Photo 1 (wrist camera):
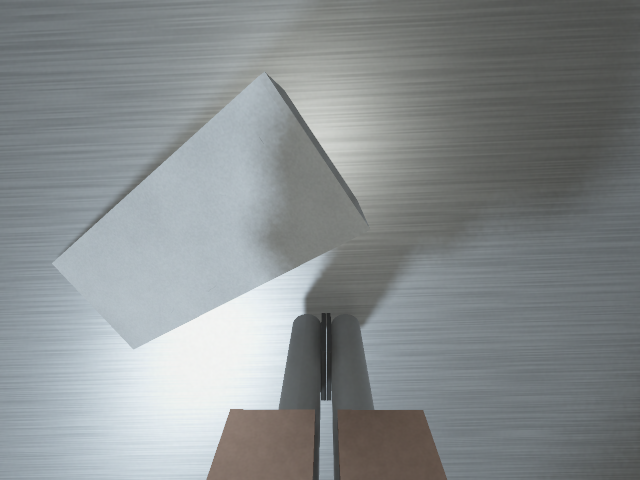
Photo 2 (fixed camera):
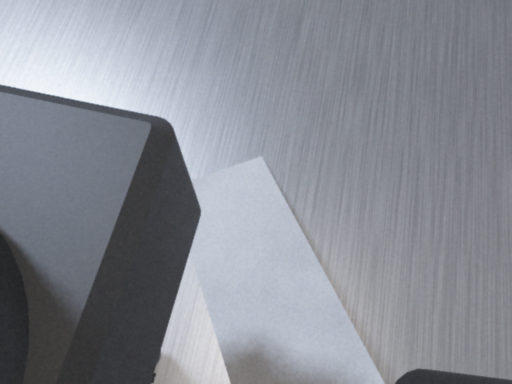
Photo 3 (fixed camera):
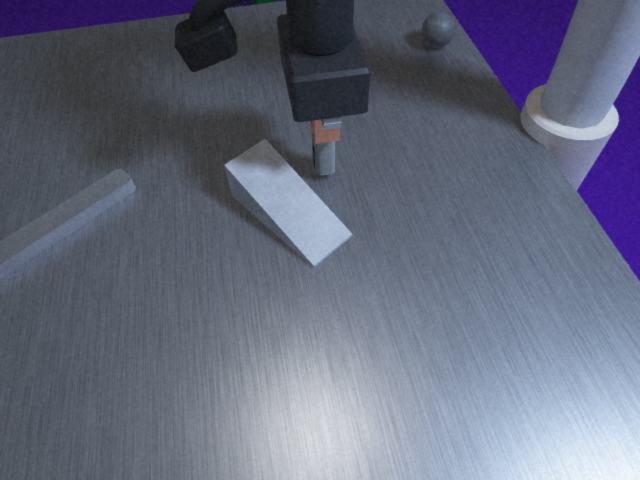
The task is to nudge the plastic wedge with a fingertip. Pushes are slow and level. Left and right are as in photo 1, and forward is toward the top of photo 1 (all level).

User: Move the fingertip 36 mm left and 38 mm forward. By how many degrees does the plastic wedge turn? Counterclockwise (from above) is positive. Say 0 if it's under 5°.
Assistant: -25

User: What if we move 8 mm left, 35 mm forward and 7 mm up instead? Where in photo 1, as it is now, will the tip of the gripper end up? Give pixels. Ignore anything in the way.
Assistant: (303, 255)

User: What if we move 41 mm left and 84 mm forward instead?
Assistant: (204, 108)

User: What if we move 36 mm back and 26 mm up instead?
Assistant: (325, 462)
